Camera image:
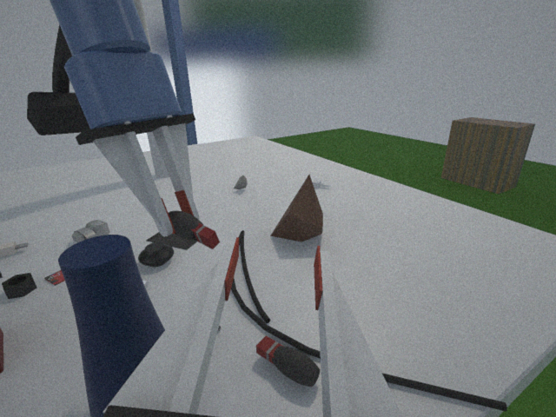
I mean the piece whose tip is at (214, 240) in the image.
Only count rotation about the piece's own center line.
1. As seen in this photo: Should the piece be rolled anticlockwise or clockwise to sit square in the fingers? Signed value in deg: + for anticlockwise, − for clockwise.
-19

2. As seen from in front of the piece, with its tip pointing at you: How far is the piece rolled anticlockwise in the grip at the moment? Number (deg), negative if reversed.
19
